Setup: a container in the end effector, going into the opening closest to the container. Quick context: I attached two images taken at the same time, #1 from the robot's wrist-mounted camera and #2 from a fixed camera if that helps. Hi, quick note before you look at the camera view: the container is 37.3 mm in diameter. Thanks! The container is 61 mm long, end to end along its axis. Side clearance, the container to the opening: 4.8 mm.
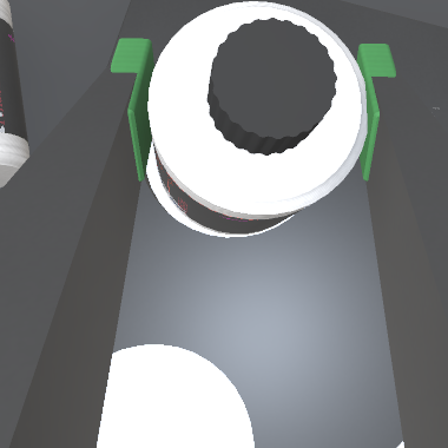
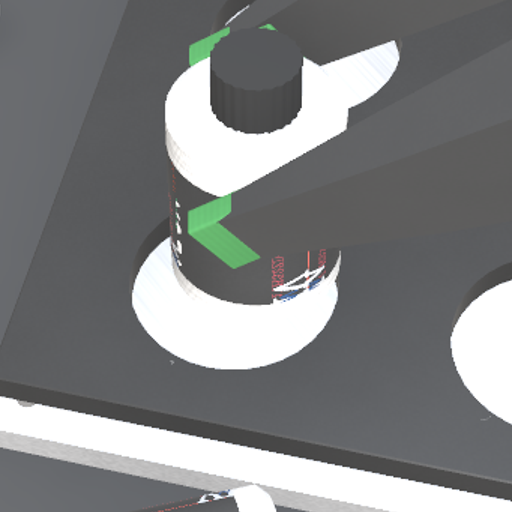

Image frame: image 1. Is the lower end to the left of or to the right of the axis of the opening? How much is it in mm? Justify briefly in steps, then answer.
Lower end at (237, 157), opening at (234, 142)
Gap along the axis ≈ 5.6 mm
Pushed straight in, it lands at (237, 161)
Its miss has a component of 3.7 px to the right
Scale that way ≈ 4.03 px/mm
Offset = 3.7 / 4.03 = 0.9 mm
So: 0.9 mm right
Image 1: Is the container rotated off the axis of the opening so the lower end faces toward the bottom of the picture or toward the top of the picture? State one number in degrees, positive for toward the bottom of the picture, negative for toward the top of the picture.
0
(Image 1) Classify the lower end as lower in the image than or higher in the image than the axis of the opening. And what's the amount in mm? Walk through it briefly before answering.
Lower end at (237, 157), opening at (234, 142)
Gap along the axis ≈ 5.6 mm
Pushed straight in, it lands at (237, 161)
Its miss has a component of 19.1 px toward the bottom of the picture
Scale that way ≈ 3.91 px/mm
Offset = 19.1 / 3.91 = 4.9 mm
So: 4.9 mm lower
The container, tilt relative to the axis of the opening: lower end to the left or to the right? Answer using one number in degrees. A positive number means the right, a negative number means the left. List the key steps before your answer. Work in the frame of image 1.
Lower end at (237, 157)
50 mm back along its center line: (265, 98)
If it were straight, that would be at (228, 94)
The difference has a component of 36.7 px to the right
At about 6.19 px/mm, that's 36.7 / 6.19 = 5.9 mm
Its back end leans asin(5.9 / 50) = 7° that way, so its lower end points to the left
So: -7
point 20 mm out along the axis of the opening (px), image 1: (231, 122)
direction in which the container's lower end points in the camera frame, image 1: [-0.22, 0.25, 0.94]
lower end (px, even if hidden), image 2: (256, 262)
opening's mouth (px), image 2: (234, 280)
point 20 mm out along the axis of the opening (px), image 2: (232, 228)
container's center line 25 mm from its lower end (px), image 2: (256, 184)
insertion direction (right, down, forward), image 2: [0.00, 0.57, 0.82]
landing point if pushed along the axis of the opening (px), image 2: (256, 277)
